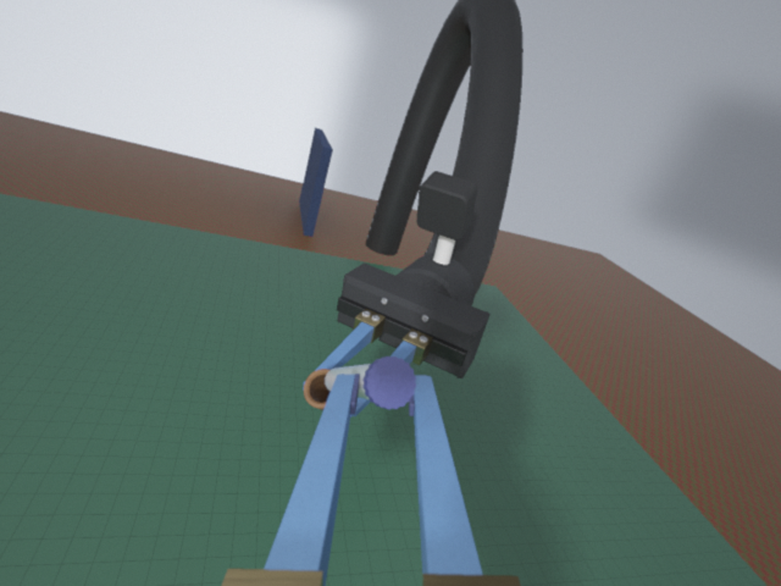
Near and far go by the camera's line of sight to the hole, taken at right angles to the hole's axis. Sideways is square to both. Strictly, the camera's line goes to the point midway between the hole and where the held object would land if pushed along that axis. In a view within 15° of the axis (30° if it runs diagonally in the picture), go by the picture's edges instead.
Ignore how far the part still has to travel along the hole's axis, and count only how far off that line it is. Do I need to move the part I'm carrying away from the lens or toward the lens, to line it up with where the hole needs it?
I need to move it away from the lens.

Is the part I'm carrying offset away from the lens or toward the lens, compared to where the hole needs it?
It's offset toward the lens.

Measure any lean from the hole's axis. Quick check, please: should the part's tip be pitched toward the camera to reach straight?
Yes

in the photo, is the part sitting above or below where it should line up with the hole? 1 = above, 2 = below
1
